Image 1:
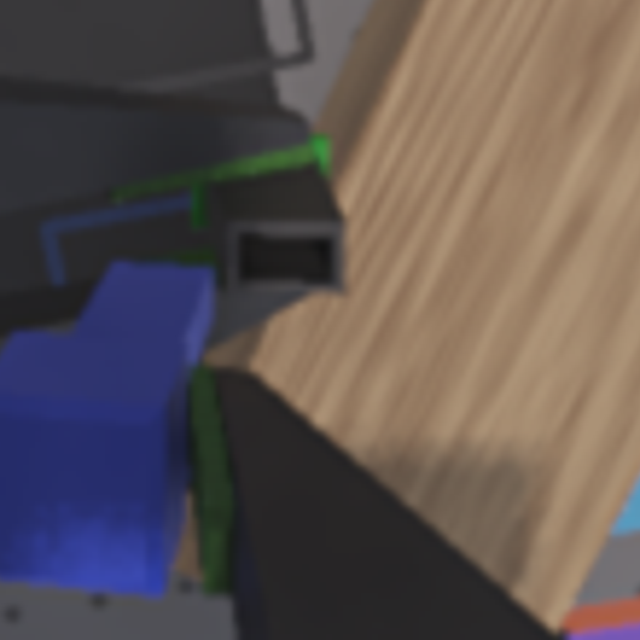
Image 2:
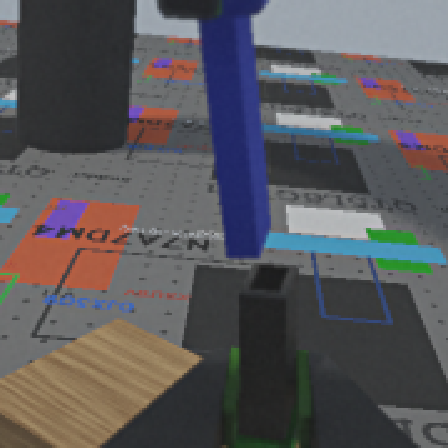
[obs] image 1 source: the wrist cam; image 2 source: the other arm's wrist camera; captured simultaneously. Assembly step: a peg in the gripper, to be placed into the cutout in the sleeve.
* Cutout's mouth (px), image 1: (285, 258)
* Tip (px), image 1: (162, 290)
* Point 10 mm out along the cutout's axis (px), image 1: (297, 295)
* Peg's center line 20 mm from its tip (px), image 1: (129, 360)
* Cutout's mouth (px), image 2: (269, 278)
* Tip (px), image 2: (249, 241)
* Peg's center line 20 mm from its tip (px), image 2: (234, 105)
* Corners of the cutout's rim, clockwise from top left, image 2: (259, 264), (289, 267), (279, 292), (248, 289)
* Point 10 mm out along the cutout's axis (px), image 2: (270, 217)
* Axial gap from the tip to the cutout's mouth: 10.9 mm
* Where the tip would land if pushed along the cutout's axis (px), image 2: (249, 314)
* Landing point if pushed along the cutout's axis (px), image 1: (157, 250)
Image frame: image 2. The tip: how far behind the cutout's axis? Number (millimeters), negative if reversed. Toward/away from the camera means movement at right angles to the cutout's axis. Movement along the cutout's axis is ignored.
-11.8
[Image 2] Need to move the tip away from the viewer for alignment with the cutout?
Yes
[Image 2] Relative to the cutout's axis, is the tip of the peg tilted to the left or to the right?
Right
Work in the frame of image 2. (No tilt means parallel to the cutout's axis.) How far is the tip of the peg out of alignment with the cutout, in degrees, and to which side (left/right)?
5 degrees, right
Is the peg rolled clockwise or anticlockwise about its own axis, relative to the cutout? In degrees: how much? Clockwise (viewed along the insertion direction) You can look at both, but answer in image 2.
0 degrees
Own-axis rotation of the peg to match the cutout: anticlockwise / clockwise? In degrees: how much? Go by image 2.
0 degrees
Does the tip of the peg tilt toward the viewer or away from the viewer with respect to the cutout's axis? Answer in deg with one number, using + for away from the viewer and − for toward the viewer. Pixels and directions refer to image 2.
9
